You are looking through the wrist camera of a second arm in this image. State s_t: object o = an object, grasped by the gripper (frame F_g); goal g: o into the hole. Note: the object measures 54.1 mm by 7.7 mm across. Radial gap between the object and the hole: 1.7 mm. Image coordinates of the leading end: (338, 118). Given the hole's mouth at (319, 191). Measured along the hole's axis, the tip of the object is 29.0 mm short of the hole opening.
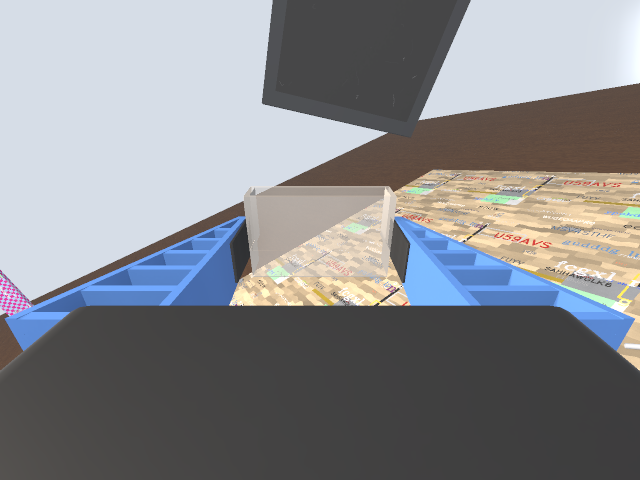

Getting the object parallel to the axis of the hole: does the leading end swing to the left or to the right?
right
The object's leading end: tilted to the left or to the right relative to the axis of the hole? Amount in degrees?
left, 13.9°
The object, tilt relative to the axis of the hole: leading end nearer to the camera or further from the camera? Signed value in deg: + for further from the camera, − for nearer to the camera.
+11.7
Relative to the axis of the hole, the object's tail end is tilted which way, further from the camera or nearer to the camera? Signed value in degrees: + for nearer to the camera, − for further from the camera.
+11.7
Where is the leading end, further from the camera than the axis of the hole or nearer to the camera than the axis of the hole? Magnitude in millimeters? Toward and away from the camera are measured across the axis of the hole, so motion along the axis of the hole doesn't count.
nearer, 7 mm
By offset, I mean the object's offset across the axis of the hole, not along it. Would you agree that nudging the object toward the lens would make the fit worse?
Yes
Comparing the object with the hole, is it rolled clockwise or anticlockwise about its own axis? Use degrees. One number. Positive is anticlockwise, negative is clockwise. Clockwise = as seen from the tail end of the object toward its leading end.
+5.5
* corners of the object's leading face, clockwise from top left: (263, 98), (404, 130), (410, 138), (261, 104)
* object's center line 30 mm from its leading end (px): (366, 15)
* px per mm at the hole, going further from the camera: 0.7
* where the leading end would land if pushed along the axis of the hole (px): (336, 196)
